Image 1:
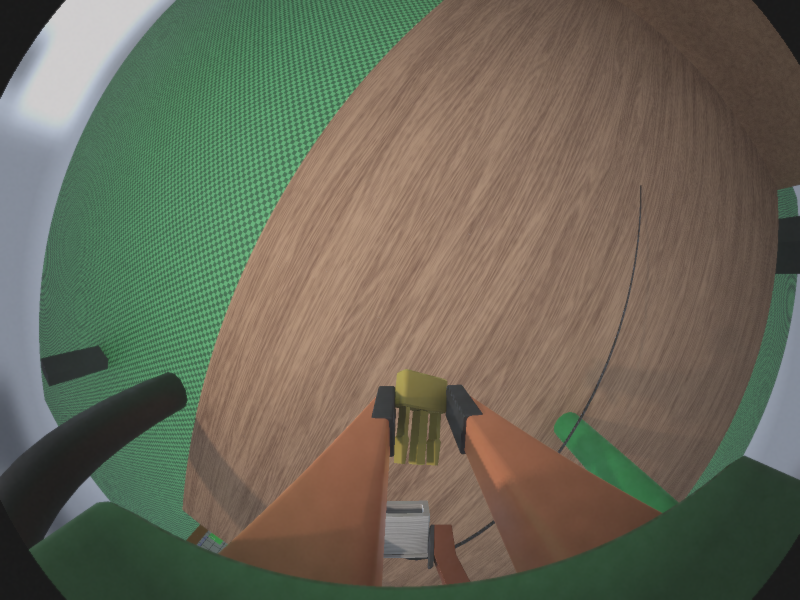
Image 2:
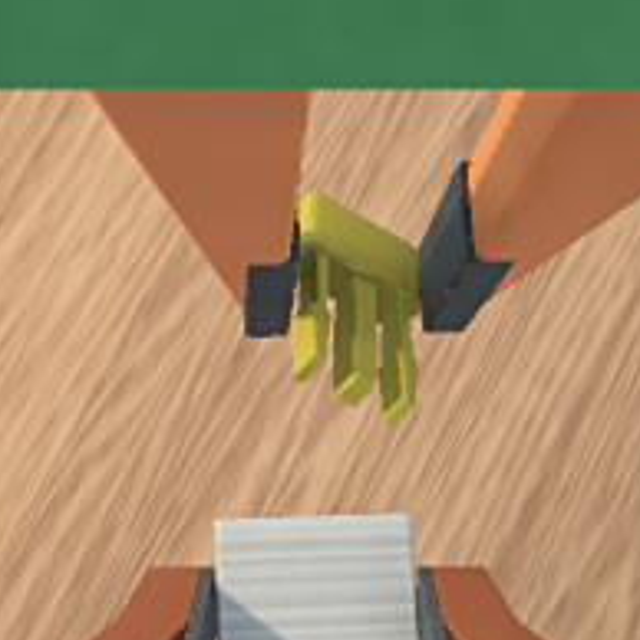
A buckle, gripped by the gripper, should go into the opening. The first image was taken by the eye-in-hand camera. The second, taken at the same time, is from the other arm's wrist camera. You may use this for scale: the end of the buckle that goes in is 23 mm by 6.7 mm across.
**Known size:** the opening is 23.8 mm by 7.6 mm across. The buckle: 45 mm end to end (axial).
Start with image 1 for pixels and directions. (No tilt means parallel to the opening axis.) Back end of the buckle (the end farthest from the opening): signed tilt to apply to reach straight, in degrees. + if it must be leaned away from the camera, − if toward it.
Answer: -28°

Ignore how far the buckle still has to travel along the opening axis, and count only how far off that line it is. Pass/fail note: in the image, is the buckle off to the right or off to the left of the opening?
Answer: Off to the right

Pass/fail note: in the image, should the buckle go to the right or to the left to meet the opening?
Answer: To the left

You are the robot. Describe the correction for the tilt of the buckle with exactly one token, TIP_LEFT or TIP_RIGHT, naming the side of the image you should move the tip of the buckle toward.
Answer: TIP_RIGHT

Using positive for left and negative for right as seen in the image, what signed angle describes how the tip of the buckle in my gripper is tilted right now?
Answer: 5°

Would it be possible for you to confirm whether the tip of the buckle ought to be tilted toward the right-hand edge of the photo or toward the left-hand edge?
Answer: It ought to be tilted toward the right-hand edge.

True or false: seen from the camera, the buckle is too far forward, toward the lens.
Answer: False
